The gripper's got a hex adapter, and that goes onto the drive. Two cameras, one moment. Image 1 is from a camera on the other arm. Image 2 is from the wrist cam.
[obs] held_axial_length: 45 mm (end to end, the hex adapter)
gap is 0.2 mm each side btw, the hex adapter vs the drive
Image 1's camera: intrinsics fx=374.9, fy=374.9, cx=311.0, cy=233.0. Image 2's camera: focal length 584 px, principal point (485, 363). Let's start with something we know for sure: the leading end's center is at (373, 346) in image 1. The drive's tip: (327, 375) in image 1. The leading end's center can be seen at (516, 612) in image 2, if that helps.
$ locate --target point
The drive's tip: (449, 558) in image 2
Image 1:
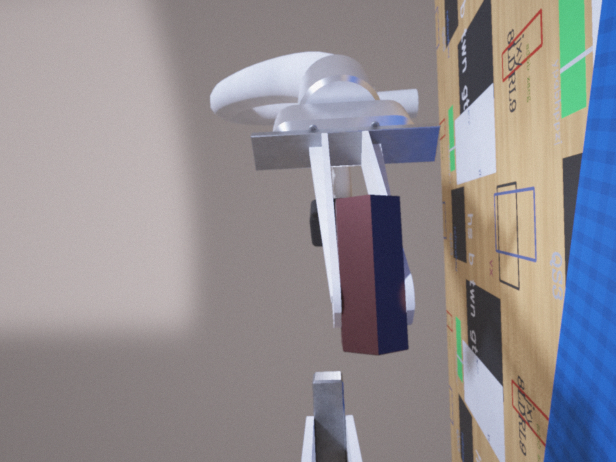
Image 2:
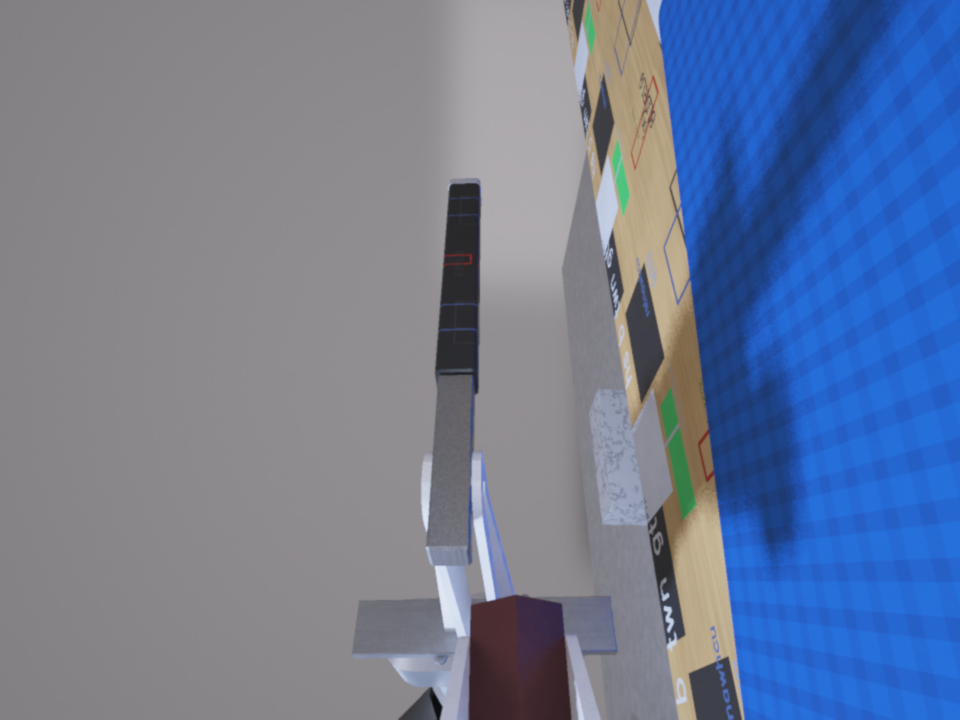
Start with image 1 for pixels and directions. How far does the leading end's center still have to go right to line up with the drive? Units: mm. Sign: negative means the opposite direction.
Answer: -14.5

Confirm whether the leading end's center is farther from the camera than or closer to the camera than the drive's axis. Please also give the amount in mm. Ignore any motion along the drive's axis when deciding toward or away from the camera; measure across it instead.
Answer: Closer, 4.7 mm

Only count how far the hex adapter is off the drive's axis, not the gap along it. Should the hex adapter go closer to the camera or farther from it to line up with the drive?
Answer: Farther

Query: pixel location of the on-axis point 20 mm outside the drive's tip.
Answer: (325, 311)

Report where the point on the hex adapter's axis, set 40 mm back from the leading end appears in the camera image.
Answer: (366, 215)

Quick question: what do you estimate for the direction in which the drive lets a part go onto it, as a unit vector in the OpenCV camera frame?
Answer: [0.04, 1.00, -0.07]

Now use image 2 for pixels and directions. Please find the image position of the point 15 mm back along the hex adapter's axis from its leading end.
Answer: (518, 691)

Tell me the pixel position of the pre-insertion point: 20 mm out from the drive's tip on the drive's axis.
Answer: (445, 657)

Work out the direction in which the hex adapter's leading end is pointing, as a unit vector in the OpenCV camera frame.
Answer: [0.00, -0.75, 0.66]

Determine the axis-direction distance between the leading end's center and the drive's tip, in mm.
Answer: 9.8 mm

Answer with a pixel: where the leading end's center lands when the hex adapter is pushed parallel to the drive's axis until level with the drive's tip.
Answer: (514, 567)

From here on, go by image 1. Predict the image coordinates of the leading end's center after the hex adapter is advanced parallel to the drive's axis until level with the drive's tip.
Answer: (375, 379)
